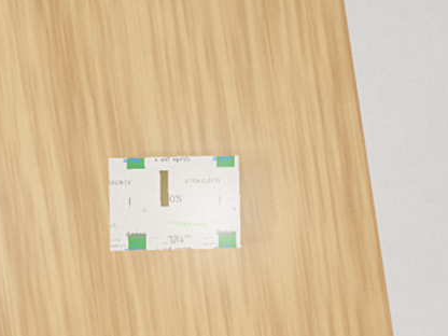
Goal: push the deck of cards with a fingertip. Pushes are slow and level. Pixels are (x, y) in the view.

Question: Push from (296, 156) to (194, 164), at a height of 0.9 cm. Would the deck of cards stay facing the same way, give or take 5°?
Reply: No.
